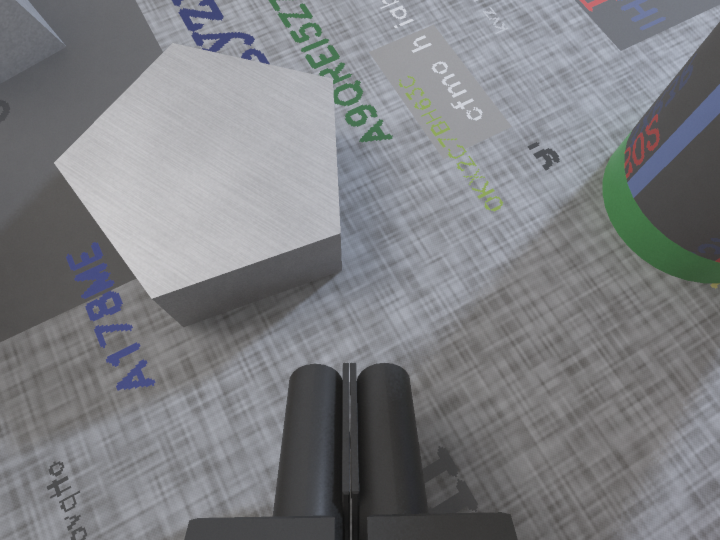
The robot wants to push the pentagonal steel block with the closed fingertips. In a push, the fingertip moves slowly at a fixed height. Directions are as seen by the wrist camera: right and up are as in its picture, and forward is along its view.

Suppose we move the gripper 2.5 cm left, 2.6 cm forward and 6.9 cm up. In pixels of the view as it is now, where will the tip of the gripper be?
[261, 133]

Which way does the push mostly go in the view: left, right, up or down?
up

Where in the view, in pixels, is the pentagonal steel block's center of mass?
[222, 181]

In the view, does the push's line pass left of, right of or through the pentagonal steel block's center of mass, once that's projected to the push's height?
Right of it

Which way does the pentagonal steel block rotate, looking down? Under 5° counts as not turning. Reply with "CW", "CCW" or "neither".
CCW

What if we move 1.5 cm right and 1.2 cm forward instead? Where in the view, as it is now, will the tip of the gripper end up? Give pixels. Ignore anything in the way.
[409, 388]

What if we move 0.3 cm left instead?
[337, 400]
